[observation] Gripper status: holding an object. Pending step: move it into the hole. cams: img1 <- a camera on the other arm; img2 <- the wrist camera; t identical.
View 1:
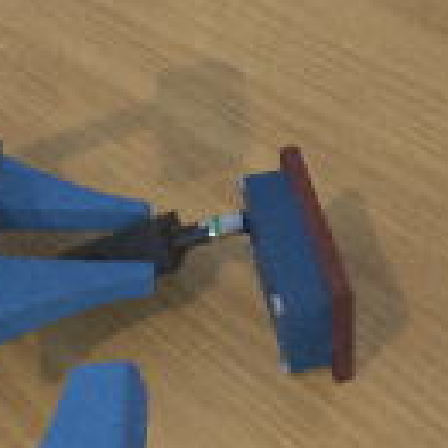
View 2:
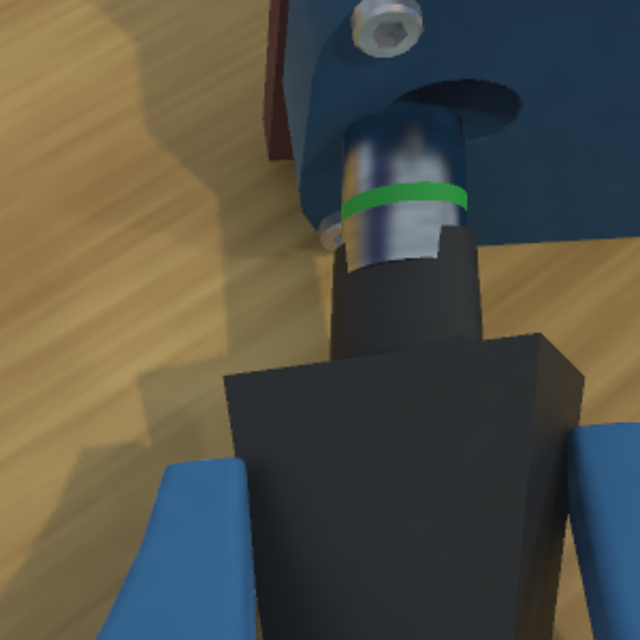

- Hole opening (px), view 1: (252, 231)
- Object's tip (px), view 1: (245, 221)
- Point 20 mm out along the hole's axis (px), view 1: (190, 244)
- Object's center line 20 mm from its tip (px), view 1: (186, 237)
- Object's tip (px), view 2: (401, 128)
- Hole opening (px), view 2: (452, 115)
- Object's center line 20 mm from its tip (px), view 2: (404, 337)
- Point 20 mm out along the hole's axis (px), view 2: (492, 301)
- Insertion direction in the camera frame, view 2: [-0.15, -0.93, 0.33]
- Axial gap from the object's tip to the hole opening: 1 mm
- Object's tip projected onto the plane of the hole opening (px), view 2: (399, 116)
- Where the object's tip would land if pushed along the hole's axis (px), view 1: (249, 220)

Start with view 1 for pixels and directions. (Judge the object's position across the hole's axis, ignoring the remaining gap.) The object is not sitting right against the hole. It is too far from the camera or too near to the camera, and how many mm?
Too far from the camera, by 4 mm.

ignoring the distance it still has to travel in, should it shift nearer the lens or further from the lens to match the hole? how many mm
nearer the lens, 4 mm

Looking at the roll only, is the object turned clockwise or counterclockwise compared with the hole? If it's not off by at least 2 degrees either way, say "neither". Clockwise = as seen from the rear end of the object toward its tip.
Counterclockwise

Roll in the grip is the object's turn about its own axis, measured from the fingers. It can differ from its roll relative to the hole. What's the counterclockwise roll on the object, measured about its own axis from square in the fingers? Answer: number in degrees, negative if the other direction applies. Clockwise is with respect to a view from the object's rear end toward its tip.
23

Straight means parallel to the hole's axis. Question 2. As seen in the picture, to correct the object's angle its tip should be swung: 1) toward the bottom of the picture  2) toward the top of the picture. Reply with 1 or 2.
1

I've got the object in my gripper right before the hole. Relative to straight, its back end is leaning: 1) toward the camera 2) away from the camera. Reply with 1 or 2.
2

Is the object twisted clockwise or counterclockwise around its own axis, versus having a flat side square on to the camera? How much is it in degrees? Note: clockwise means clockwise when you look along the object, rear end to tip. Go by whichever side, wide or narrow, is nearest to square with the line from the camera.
Hard to tell from this view: probably between 38 degrees clockwise and 5 degrees counterclockwise. A closer look or another angle would help.

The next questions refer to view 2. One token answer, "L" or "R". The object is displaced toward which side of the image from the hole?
L
